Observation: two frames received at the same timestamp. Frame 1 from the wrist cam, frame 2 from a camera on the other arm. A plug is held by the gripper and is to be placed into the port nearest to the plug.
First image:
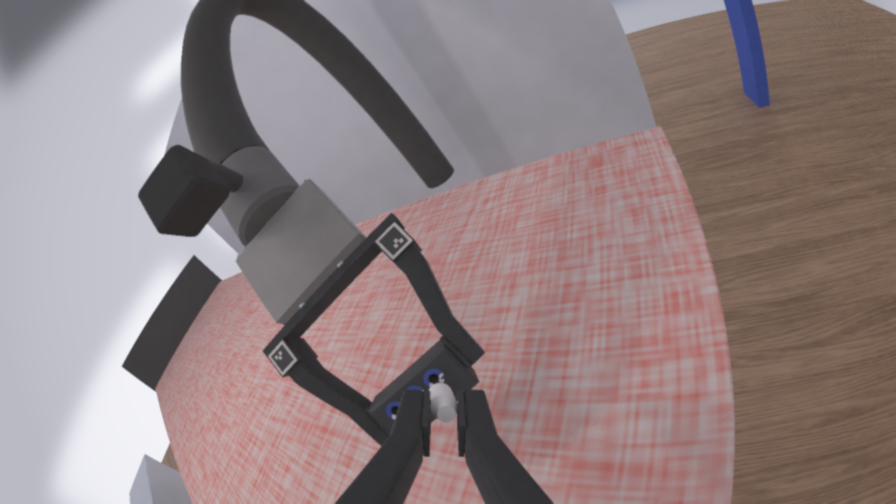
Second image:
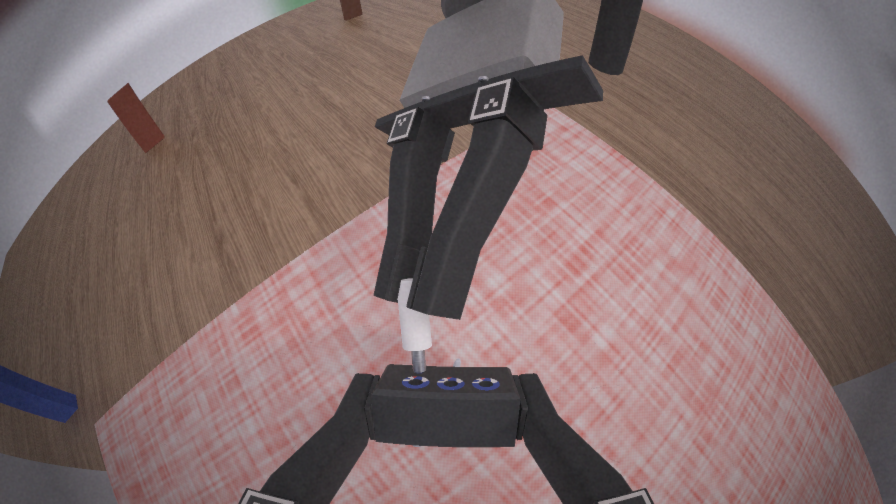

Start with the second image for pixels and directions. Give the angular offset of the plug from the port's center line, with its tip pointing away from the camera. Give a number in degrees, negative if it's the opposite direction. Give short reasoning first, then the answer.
If it were straight, the plug would be seen about 65° from end-on
It's seen about 67° from end-on
Its rear end leans 67 - 65 = 2° away from the camera, so its tip points towards the camera
Answer: -2
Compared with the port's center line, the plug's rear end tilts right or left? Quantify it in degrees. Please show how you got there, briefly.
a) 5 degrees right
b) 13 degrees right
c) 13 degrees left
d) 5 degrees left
Tip at (420, 371)
30 mm back along its center line: (412, 299)
If it were straight, that would be at (419, 299)
The difference has a component of 6.5 px left
At about 2.63 px/mm, that's 6.5 / 2.63 = 2.5 mm
Its rear end leans asin(2.5 / 30) = 5° that way, so its tip points right
Answer: d
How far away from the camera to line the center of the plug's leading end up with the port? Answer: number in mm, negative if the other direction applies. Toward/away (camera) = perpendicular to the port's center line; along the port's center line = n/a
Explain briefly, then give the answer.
The second image: tip at (420, 371), port at (415, 382)
The first image: tip at (437, 387), port at (433, 378)
Let g be the gap along the axis, d the offset away from the second image's camera, and s the offset to the right in the second image
s ≈ 1.8 mm
In the second image it looks 4.3 mm out along the axis: 0.89 g + 0.45 d = 4.3
In the first image it looks 2.1 mm across the axis (right is positive): 0.78 d - 0.63 s = 2.1
Solving: g = 2.7 mm, d = 4.1 mm
Answer: -4.1
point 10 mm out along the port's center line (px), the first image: (433, 384)
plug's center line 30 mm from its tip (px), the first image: (444, 407)
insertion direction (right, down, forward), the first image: [-0.04, 0.07, 1.00]
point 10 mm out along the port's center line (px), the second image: (415, 359)
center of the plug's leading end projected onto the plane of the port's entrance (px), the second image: (420, 377)
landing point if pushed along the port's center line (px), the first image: (437, 385)
